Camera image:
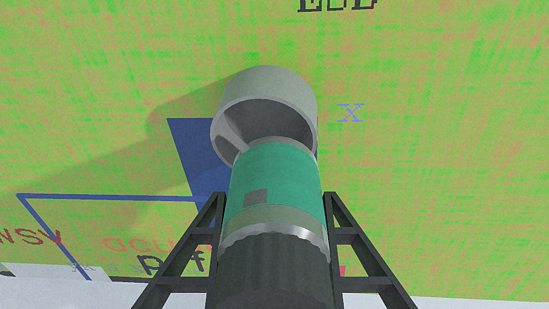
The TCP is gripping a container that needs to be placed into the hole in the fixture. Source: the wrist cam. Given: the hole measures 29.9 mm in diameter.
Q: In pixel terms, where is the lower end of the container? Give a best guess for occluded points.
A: (275, 167)
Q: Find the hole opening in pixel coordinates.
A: (263, 141)
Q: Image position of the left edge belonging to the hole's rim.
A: (214, 133)
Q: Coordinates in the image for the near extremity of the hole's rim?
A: (268, 99)
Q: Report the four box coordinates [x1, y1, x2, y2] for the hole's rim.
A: [214, 98, 313, 176]
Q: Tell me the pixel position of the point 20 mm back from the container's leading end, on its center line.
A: (274, 217)
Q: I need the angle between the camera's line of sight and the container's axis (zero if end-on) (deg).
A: 39
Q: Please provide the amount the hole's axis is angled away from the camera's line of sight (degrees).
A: 40
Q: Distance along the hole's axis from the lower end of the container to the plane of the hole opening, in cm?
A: 0.6 cm
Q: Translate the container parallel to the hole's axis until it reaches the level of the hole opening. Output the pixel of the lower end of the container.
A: (277, 154)
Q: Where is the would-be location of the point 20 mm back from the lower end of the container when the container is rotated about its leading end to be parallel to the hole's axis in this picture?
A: (268, 221)
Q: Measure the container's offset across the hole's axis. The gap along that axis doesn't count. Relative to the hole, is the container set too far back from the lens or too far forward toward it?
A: Too far back from the lens, 4 mm.
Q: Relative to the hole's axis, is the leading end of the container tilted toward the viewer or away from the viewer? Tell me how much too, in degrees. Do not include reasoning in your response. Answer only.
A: 5° away
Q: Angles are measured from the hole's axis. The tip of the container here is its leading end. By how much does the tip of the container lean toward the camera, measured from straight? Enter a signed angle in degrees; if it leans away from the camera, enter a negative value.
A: -5°
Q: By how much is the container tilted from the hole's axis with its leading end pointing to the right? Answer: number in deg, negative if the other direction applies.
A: -4
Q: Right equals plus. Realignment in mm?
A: -5 mm
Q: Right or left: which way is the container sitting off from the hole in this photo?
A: right
